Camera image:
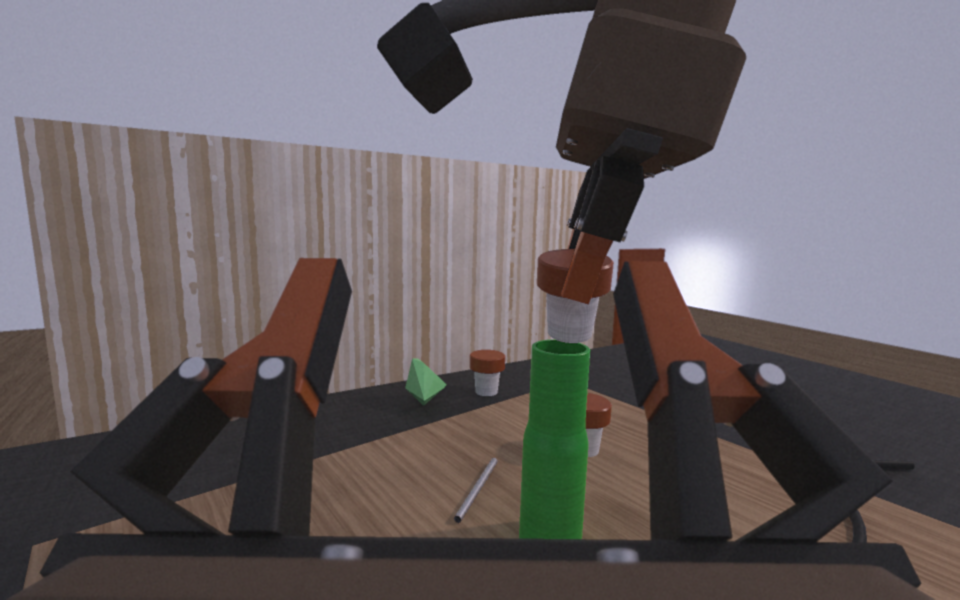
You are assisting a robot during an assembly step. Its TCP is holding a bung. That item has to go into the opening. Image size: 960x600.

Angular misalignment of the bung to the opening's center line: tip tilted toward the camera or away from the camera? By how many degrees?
Away, 11°
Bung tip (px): [569, 333]
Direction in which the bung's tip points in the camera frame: [0.00, 0.93, 0.36]
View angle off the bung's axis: 65°
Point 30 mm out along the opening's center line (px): [563, 290]
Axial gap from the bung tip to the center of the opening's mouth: 7.6 mm
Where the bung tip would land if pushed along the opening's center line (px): [568, 347]
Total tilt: 11°
